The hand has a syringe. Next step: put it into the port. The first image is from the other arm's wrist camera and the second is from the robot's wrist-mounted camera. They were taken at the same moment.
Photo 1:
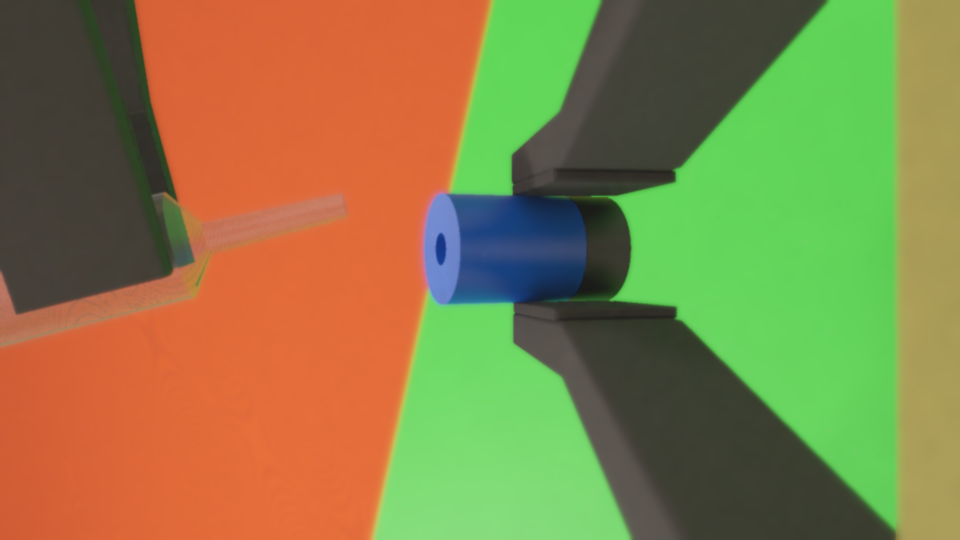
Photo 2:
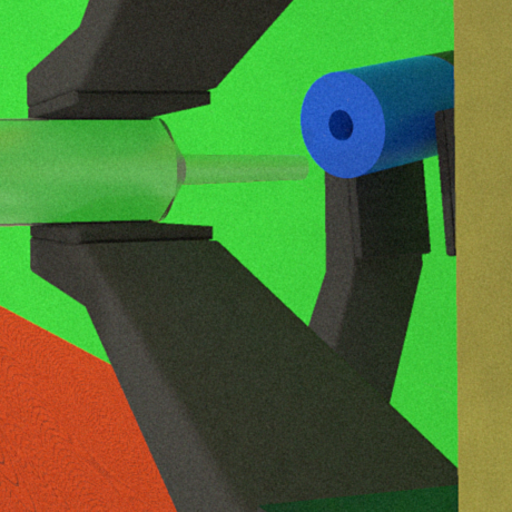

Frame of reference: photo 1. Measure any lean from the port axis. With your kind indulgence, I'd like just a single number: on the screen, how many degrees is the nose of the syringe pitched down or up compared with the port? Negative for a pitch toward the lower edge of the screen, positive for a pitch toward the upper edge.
+15°
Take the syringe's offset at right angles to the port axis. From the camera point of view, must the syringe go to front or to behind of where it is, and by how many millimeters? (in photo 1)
To behind, 4 mm
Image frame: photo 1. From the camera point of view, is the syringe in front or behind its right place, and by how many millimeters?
In front, 4 mm
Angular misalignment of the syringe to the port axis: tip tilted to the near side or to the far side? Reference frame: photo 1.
Near side
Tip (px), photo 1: [344, 205]
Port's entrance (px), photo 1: [440, 249]
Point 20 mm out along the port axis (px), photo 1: [281, 249]
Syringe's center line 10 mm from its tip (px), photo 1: [260, 225]
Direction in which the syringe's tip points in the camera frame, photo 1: [0.95, -0.25, 0.18]
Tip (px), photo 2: [302, 167]
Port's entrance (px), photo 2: [340, 125]
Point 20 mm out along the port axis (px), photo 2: [226, 151]
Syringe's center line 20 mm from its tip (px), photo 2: [149, 170]
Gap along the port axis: 0.013 m
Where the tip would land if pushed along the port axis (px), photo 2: [376, 149]
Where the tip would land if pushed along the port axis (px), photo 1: [450, 207]
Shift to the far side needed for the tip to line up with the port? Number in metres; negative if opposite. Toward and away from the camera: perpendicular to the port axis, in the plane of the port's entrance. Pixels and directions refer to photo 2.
+0.005
